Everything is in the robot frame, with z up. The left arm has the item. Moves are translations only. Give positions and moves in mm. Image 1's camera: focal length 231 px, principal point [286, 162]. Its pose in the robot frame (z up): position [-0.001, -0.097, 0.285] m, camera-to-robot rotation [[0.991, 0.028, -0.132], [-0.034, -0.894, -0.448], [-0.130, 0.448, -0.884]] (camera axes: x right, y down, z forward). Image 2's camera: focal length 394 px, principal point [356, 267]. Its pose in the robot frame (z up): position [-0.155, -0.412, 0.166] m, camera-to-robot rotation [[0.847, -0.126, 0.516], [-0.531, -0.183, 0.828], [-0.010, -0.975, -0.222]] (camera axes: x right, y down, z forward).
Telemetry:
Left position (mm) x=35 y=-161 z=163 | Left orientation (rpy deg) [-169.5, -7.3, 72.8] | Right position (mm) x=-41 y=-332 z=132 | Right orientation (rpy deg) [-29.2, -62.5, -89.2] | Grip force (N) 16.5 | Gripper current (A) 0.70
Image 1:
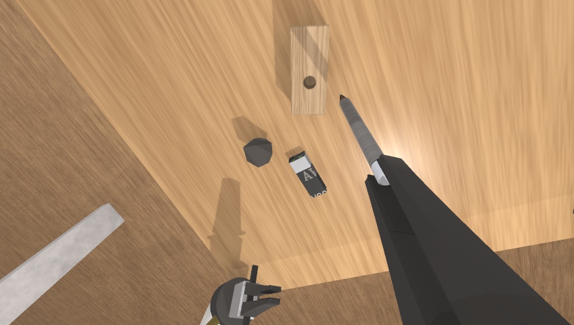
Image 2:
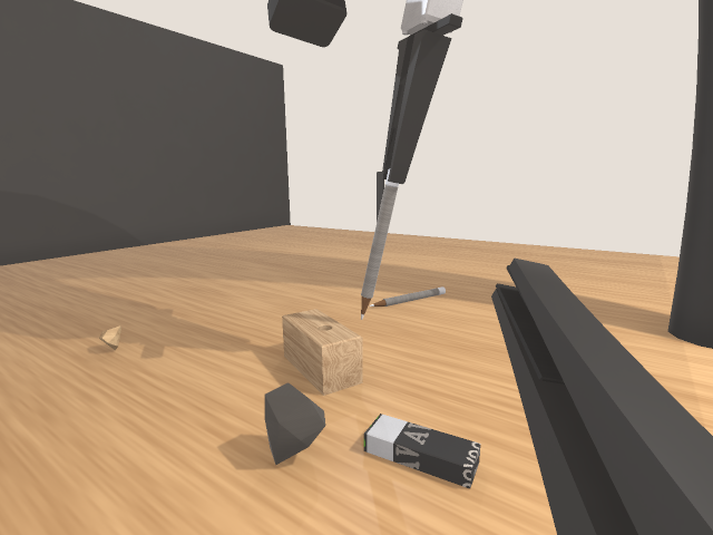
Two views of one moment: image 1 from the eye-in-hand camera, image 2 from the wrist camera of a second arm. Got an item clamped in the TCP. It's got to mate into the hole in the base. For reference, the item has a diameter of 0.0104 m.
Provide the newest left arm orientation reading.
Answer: [-169.5, -7.3, 72.8]
